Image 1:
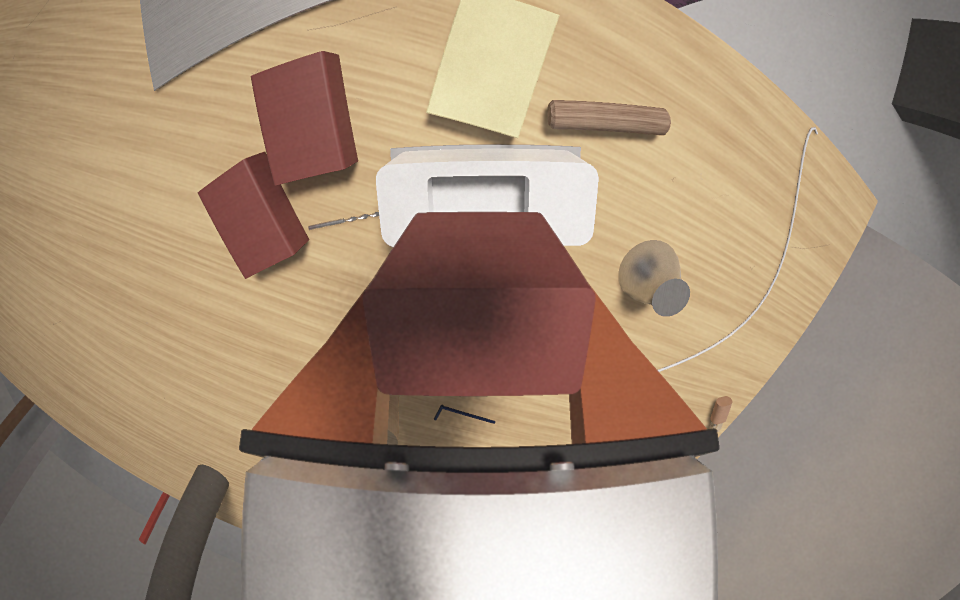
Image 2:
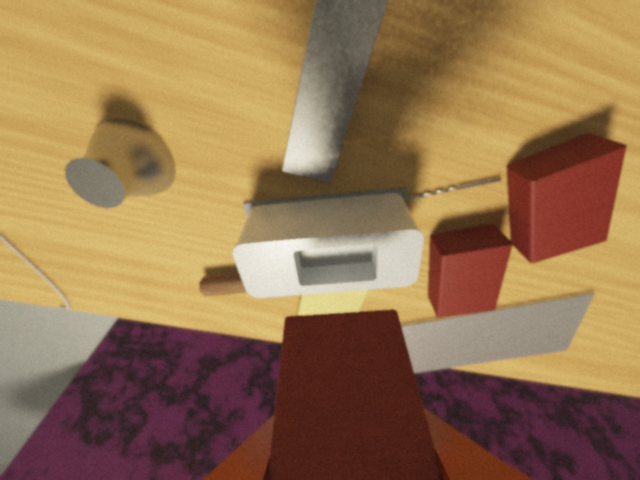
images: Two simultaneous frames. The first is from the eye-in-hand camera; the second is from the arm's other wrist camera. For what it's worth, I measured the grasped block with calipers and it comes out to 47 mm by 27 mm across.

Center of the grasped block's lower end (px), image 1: (478, 247)
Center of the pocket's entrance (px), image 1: (478, 204)
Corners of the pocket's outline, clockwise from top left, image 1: (426, 177), (529, 175), (527, 231), (430, 232)
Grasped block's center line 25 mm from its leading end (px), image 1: (478, 272)
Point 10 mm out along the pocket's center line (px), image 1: (478, 210)
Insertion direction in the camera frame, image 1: [0.00, -0.50, 0.87]
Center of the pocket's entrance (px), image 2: (336, 266)
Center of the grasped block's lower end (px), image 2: (341, 330)
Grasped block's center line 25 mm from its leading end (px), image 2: (346, 389)
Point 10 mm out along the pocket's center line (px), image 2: (337, 277)
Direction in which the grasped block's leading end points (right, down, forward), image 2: [-0.02, -0.66, 0.75]
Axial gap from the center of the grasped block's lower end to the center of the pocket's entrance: 47.4 mm
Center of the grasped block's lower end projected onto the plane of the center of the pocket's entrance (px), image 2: (336, 262)
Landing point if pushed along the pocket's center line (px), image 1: (478, 210)
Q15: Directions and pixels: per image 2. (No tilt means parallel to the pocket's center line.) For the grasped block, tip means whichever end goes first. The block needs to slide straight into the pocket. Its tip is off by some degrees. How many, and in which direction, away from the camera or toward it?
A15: 4 degrees, toward the camera.
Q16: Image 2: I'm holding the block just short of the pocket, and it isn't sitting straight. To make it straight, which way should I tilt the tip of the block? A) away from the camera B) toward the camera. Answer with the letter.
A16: A
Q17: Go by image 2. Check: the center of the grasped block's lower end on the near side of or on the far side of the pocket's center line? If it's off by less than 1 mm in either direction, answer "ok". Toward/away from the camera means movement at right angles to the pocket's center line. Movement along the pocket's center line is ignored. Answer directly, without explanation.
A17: Near side
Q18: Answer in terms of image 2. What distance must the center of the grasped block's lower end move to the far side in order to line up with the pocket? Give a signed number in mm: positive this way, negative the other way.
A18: 3.1
